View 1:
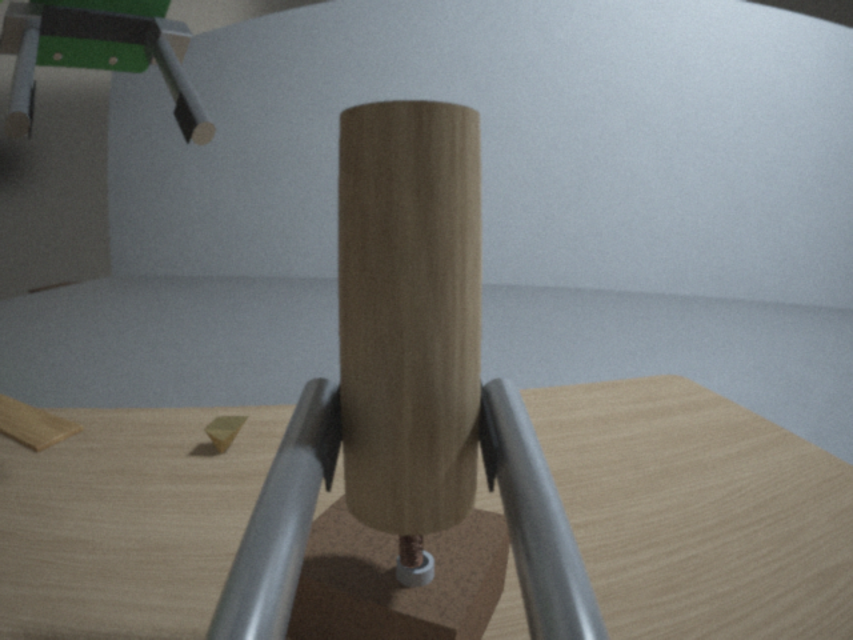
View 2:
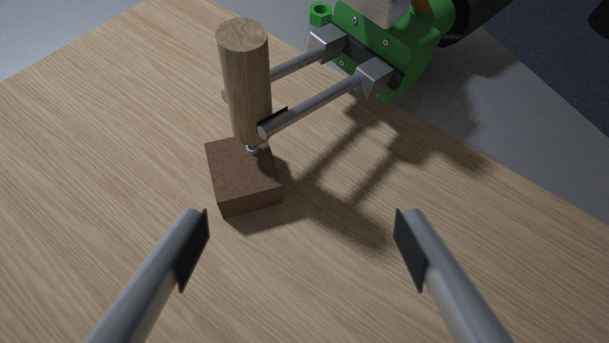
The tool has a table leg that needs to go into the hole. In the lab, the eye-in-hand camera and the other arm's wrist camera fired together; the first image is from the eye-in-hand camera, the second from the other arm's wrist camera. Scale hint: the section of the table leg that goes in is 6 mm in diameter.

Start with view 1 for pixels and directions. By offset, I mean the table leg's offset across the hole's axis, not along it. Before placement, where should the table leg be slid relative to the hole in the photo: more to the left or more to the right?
It should be slid more to the right.

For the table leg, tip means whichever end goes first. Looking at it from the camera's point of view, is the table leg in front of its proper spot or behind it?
front

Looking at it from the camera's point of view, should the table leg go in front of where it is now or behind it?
behind

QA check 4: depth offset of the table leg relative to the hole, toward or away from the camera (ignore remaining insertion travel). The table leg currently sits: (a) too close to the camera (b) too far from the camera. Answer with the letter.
a
